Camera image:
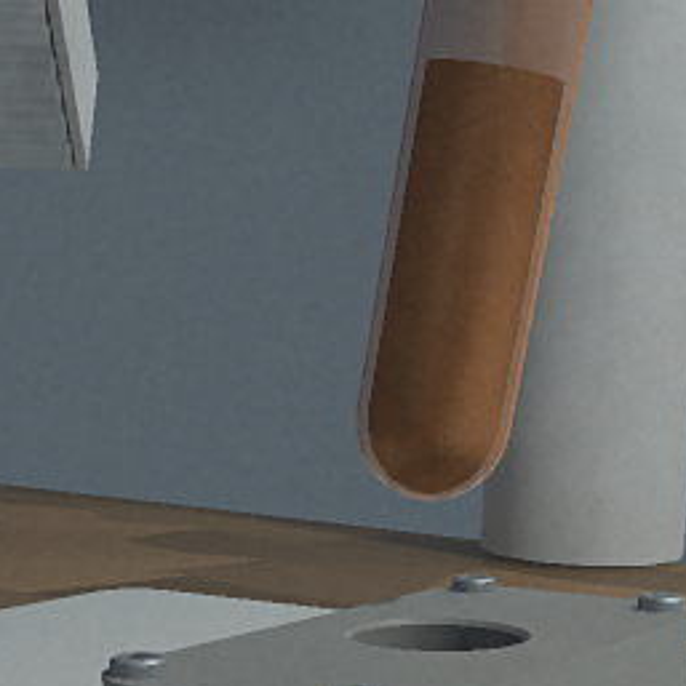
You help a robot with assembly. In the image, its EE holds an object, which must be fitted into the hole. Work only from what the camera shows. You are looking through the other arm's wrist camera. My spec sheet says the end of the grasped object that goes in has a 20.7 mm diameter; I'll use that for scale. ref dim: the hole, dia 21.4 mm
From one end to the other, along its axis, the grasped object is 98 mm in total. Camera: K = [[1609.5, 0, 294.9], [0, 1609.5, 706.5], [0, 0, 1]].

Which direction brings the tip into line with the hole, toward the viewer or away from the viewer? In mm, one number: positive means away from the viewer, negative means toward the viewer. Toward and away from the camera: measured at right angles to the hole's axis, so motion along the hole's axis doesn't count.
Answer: -23.5
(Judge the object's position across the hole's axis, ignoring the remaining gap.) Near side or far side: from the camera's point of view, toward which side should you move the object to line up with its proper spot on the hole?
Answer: Near side
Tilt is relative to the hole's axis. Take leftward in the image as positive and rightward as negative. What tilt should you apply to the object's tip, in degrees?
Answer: -9°
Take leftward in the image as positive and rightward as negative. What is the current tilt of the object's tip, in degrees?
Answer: 9°
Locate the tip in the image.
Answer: (419, 497)
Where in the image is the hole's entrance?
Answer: (437, 633)
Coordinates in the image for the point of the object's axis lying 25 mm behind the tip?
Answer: (453, 308)
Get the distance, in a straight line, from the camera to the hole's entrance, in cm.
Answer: 19.9 cm
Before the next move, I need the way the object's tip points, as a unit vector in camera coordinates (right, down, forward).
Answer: [-0.16, 0.95, 0.27]
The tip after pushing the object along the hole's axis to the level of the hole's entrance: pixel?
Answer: (417, 602)
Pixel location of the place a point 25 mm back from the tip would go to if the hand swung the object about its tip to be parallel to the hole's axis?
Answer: (422, 306)
